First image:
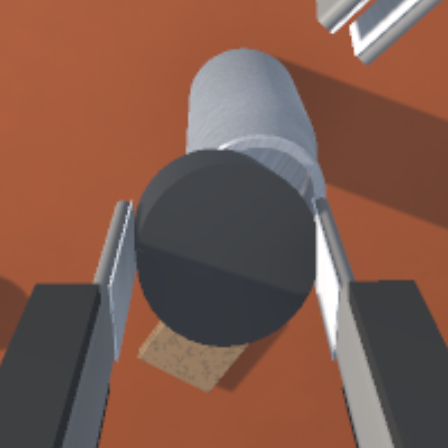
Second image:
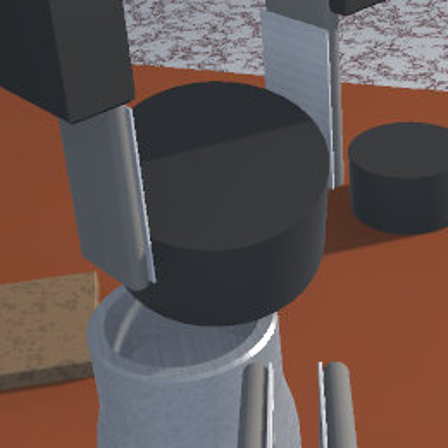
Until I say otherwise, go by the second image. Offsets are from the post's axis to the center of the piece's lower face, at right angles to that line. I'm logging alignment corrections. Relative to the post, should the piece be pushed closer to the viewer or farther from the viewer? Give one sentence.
It should be pushed closer to the viewer.
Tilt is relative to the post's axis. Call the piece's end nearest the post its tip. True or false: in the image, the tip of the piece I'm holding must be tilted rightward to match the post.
True
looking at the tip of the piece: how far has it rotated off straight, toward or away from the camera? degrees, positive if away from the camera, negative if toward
+19°
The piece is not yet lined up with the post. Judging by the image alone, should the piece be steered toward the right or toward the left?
Toward the left
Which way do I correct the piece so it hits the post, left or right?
left
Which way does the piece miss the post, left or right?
right
